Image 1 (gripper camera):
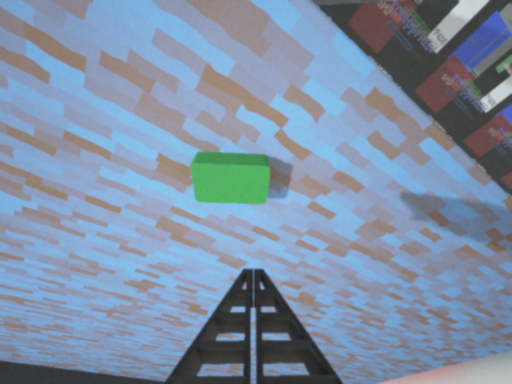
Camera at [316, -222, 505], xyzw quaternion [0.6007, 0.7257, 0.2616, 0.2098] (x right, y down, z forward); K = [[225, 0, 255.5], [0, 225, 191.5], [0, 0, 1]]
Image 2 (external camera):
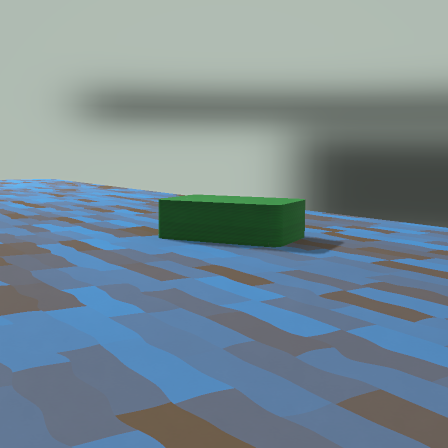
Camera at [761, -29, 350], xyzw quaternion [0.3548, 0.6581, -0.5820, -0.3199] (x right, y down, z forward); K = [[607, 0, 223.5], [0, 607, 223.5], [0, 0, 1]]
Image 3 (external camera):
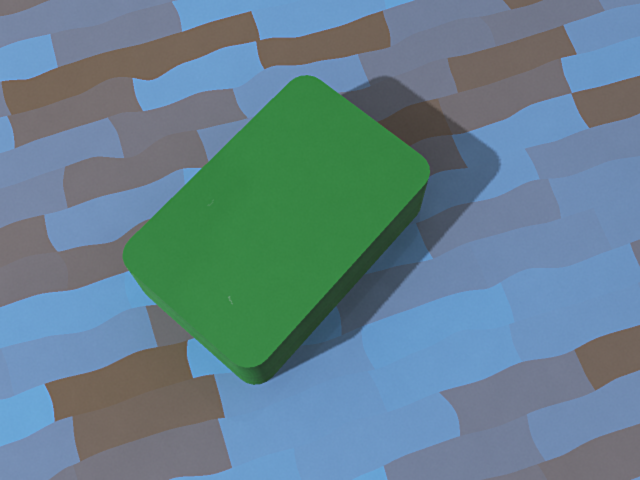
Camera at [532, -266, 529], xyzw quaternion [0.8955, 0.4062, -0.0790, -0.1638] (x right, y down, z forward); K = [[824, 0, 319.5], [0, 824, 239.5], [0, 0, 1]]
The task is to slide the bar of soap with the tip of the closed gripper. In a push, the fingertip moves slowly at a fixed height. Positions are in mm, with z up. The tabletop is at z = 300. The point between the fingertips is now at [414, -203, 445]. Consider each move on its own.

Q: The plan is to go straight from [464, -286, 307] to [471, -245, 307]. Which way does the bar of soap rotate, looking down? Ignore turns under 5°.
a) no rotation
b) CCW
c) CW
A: b

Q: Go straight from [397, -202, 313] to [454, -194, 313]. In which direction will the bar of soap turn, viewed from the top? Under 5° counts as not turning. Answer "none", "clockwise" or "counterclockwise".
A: clockwise

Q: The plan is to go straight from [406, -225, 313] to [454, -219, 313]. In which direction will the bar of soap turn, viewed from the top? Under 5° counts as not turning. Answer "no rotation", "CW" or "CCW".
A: no rotation

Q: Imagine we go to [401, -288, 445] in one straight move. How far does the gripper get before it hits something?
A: All the way

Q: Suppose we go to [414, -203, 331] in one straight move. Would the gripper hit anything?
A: No.

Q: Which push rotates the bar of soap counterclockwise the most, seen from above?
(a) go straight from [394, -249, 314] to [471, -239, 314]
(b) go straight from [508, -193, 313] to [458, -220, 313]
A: (a)

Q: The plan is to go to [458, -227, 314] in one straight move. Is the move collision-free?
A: No.

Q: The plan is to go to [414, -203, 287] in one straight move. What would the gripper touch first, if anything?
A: The table

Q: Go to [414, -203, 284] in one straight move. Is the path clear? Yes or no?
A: No

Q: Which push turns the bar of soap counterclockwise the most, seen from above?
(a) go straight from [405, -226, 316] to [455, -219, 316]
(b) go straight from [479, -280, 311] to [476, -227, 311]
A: (b)

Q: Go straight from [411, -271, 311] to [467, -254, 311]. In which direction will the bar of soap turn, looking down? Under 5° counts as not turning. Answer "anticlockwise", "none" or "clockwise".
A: anticlockwise

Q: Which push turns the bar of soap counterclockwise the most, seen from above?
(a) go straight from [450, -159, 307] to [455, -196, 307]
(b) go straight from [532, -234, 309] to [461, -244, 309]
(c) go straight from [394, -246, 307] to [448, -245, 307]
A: (c)

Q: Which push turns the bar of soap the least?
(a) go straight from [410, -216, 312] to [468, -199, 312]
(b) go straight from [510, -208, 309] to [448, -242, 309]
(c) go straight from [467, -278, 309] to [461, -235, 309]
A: (c)
